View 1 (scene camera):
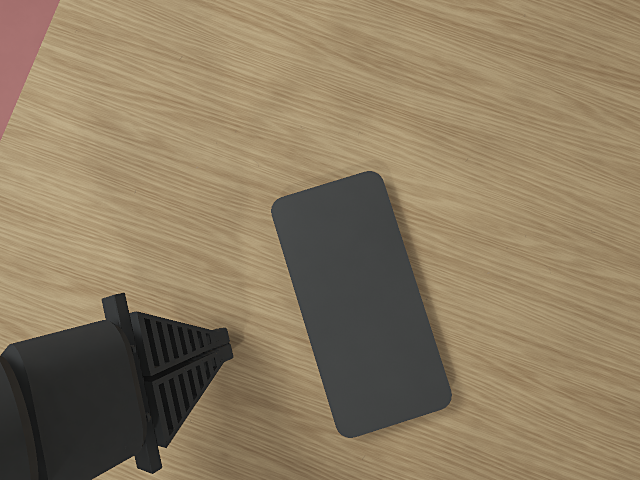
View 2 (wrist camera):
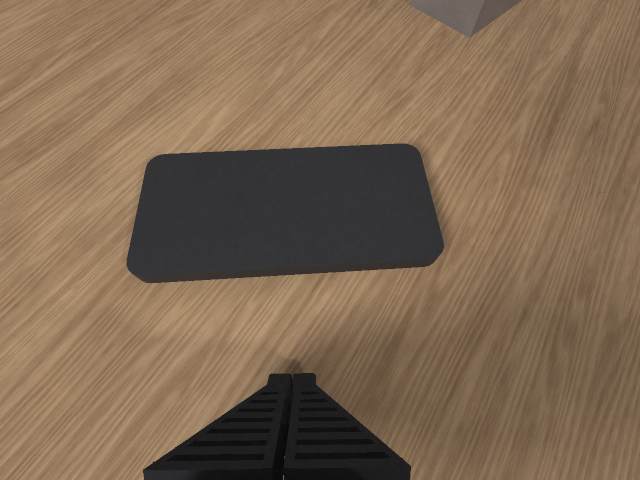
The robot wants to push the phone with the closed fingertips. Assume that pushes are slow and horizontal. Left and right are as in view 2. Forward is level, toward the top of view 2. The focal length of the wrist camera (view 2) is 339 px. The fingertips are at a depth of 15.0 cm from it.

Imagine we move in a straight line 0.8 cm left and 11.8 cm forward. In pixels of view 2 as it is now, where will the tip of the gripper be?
[285, 172]

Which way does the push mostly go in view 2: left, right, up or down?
up

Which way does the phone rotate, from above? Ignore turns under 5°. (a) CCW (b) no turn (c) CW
b
